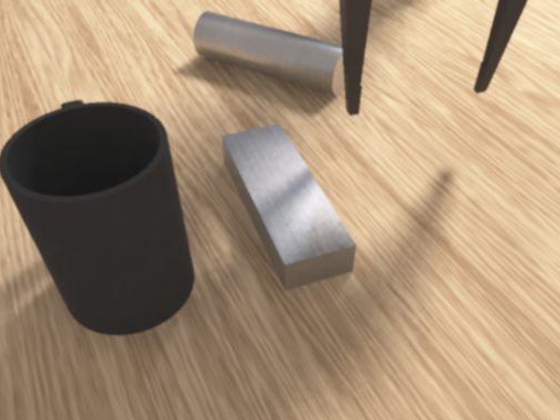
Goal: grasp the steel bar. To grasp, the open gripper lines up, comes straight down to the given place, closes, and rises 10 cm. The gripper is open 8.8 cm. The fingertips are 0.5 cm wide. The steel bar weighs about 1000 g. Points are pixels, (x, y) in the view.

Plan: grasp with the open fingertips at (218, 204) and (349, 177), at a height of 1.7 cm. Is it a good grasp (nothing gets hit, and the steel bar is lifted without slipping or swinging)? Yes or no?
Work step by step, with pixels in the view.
Way in: clear.
The fingers overlap it by 0.6 cm from their tips.
Width at the pads: 4.3 cm
Once gripped, the pads press on it head-on.
Weight: about 1000 g
Center of mass: (282, 198), 0.0 cm horizontally from the middle of where it's gripped
The pads can hold that.
Answer: Yes
